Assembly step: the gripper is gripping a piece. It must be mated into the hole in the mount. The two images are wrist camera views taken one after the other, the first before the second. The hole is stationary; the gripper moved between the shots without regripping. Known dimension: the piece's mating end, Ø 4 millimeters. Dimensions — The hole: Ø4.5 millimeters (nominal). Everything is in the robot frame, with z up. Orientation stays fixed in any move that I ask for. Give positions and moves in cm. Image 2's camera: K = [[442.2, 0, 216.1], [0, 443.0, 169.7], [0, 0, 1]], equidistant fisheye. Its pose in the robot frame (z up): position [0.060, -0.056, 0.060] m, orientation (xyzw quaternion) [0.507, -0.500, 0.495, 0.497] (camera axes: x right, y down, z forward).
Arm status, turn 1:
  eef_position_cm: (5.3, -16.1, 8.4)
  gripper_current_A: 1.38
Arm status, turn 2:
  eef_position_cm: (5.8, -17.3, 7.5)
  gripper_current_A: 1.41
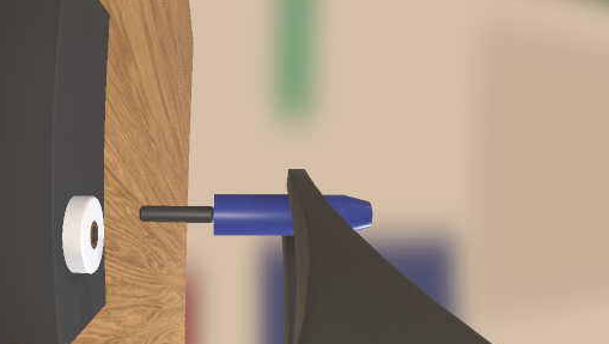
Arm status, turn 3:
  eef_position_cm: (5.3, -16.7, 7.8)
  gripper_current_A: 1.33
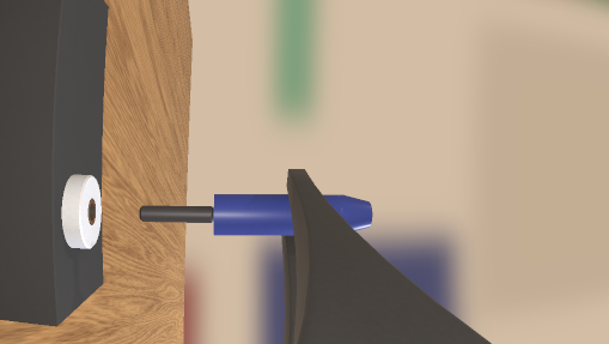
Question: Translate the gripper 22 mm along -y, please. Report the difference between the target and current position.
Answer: (0.0, -2.2, 0.0)
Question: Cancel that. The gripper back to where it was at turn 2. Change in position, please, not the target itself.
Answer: (0.5, -0.6, -0.3)
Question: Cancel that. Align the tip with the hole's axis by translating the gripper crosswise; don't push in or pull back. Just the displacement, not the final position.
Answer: (0.0, 0.0, 0.0)
